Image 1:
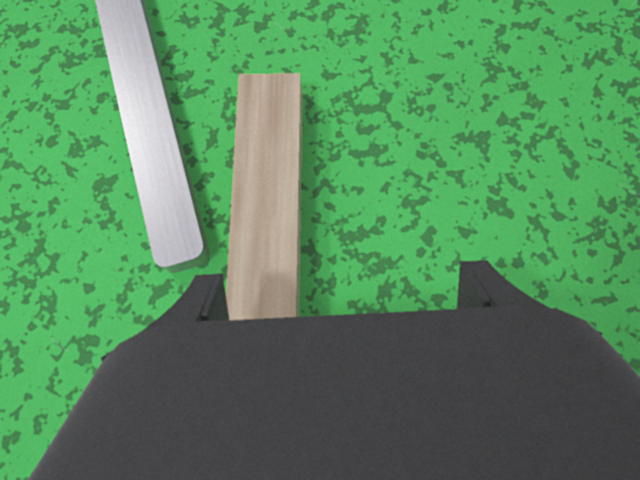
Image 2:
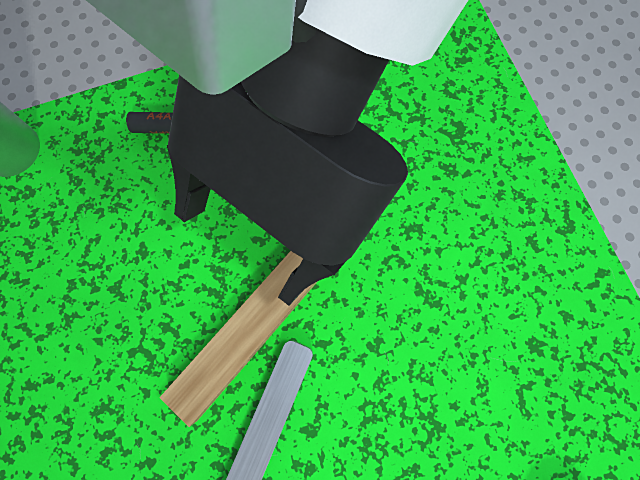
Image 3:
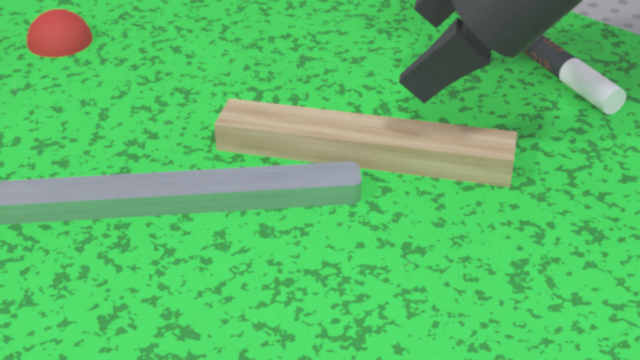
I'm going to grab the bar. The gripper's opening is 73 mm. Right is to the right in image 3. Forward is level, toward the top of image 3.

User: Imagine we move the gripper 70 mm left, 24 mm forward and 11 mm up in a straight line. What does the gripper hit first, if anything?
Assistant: Nothing
